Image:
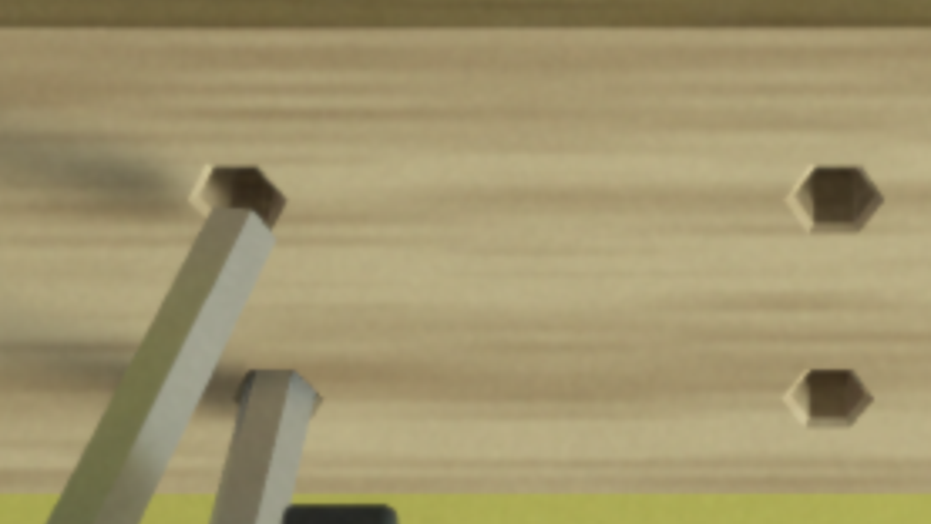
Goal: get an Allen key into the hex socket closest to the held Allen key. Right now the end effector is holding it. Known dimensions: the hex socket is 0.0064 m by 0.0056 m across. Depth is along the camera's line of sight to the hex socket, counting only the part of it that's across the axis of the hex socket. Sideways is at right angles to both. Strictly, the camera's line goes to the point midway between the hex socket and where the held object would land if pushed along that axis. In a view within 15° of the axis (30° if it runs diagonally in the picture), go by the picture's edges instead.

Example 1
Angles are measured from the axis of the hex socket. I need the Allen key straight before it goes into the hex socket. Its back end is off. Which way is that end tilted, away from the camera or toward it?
Away from the camera.
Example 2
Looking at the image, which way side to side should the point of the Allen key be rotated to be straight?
Left
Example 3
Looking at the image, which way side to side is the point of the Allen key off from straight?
Right
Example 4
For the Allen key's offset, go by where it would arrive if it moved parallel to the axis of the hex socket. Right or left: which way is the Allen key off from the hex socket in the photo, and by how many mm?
Right, 0.8 mm
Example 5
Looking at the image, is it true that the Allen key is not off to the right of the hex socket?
No
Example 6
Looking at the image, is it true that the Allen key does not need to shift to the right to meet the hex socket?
Yes
